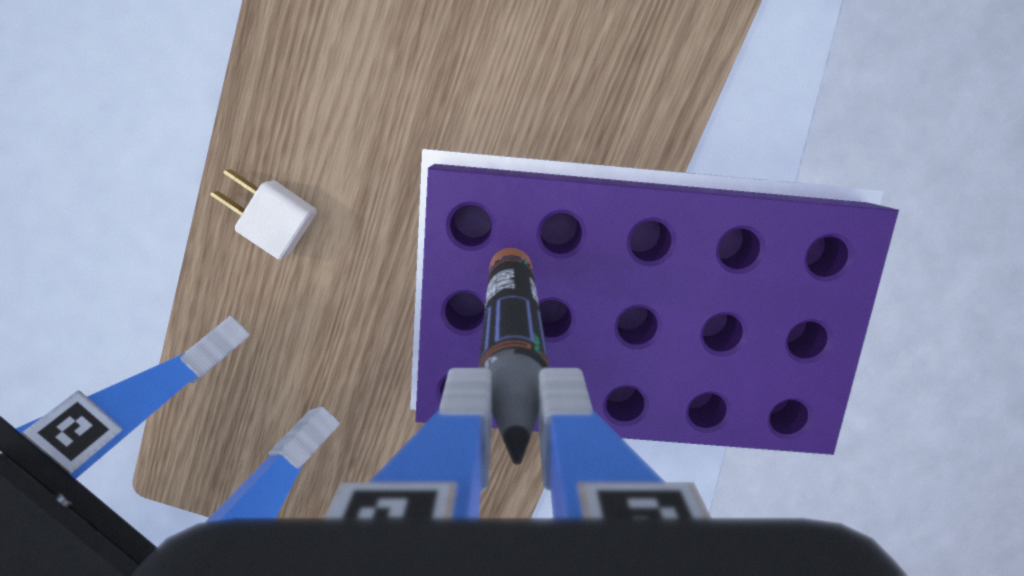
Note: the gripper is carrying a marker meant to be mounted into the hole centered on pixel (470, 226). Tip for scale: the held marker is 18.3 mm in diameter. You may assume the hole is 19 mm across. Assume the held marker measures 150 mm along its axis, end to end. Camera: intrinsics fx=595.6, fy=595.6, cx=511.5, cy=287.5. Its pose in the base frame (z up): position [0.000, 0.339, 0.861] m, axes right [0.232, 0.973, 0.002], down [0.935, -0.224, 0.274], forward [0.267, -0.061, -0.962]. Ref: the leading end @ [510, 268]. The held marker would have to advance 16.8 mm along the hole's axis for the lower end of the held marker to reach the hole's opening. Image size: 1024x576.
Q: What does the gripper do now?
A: Shift the marker 0.0180 m left and 0.0151 m toward the top of the picture. Then push it straight in.
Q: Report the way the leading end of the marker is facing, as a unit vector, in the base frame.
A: [0.00, -0.01, -1.00]
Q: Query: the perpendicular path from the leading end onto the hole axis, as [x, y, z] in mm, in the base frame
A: [-18.9, -14.0, 0.0]
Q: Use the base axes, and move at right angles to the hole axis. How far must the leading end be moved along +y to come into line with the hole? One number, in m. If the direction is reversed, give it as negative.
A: -0.0140
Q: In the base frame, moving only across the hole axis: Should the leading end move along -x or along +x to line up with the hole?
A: -x
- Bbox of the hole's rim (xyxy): [449, 205, 491, 247]
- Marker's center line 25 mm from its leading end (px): [511, 283]
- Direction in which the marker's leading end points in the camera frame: [-0.01, -0.27, 0.96]
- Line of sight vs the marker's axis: 14°
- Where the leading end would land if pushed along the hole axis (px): [510, 259]
